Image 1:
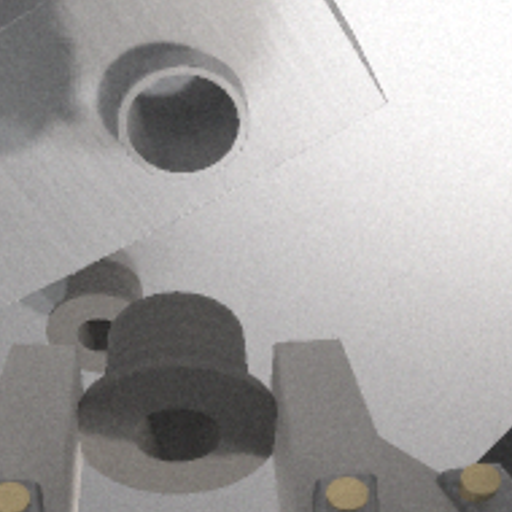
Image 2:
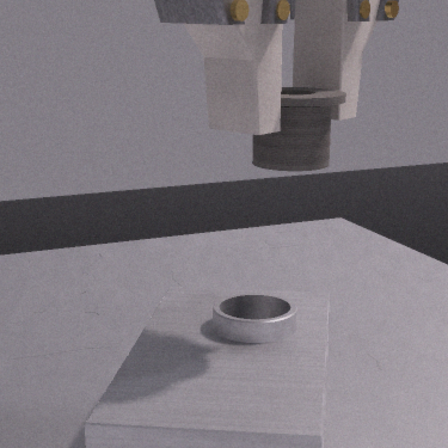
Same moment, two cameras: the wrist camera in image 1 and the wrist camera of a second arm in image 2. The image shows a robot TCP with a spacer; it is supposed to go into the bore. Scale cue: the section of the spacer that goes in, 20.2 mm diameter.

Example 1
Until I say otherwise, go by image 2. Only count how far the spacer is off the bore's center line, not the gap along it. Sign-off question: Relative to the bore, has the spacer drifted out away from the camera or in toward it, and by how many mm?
In toward the camera, 9.2 mm
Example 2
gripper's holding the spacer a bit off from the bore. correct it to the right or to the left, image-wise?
to the left
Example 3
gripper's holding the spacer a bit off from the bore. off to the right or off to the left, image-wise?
to the right
